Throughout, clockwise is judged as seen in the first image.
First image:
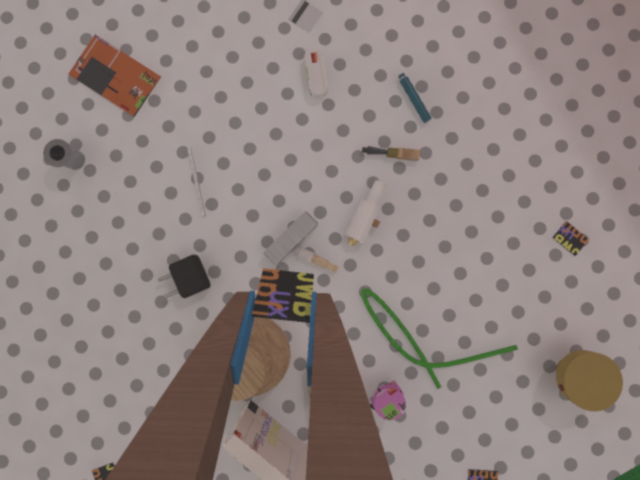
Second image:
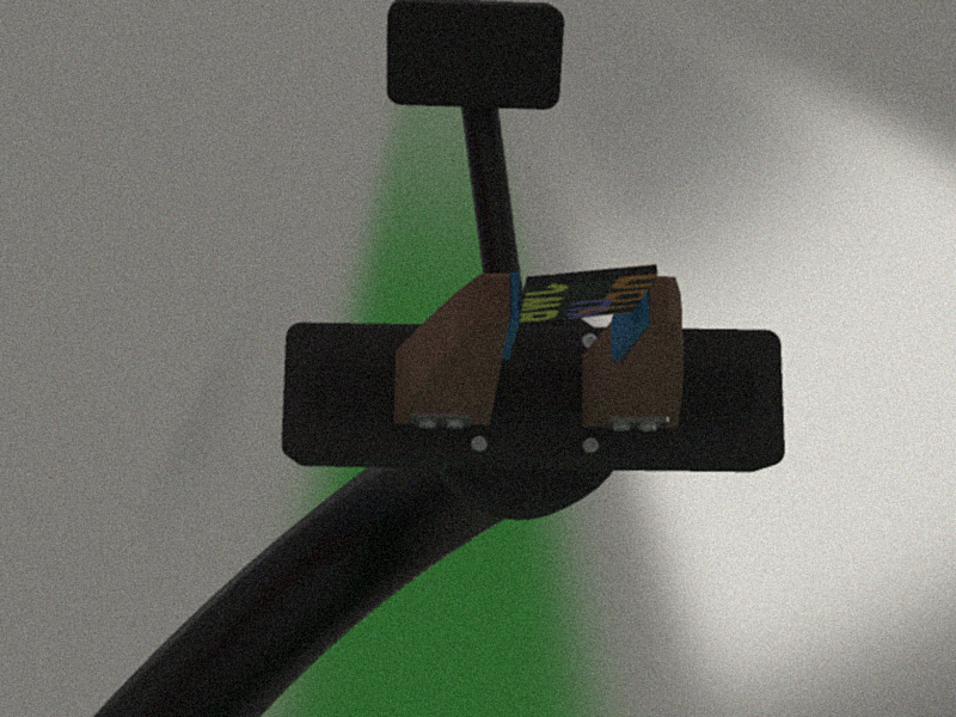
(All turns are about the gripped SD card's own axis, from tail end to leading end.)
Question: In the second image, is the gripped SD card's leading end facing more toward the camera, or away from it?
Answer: Toward

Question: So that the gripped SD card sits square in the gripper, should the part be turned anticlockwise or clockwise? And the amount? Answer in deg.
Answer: Anticlockwise, 7°

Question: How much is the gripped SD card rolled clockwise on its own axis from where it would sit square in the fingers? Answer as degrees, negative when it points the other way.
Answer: 7
